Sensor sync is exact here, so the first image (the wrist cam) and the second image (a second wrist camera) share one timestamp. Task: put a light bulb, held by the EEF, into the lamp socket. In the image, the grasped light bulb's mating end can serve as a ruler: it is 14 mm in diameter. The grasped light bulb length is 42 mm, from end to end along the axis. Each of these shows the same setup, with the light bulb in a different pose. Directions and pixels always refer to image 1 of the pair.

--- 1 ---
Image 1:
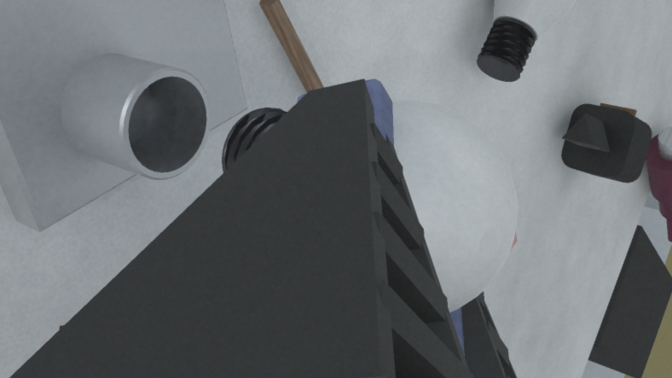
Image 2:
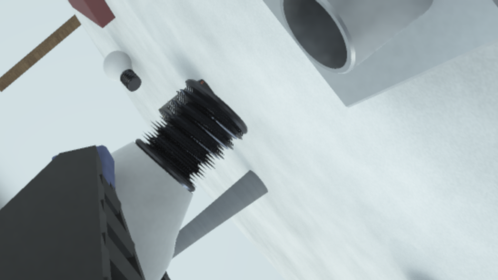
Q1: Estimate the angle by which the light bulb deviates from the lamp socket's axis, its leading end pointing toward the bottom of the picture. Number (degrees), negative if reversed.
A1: -3

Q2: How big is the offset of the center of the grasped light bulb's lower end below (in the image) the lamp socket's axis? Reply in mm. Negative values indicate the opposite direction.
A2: 0

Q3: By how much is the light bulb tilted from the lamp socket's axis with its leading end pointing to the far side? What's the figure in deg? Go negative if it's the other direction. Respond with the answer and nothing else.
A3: 11

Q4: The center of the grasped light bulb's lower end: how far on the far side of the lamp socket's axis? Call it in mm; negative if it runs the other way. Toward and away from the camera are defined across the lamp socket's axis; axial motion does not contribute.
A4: 0
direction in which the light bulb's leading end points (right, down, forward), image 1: [-0.68, -0.27, 0.69]

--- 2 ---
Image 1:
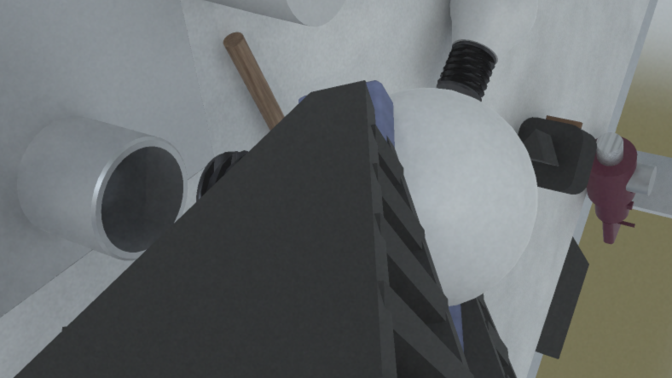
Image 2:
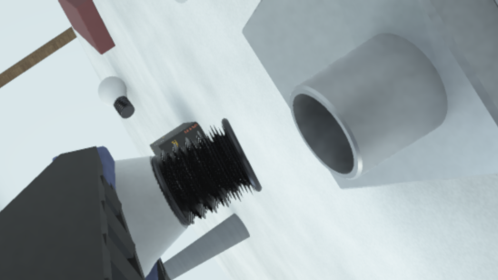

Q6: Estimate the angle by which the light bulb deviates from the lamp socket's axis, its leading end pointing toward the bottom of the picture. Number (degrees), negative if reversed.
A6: 14

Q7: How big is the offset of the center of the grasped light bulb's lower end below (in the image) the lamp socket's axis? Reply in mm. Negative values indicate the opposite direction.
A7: -3

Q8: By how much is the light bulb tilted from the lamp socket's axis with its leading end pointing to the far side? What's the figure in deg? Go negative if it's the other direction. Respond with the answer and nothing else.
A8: 6

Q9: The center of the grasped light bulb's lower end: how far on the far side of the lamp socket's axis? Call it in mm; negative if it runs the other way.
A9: 3
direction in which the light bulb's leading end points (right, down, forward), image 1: [-0.87, 0.01, 0.50]
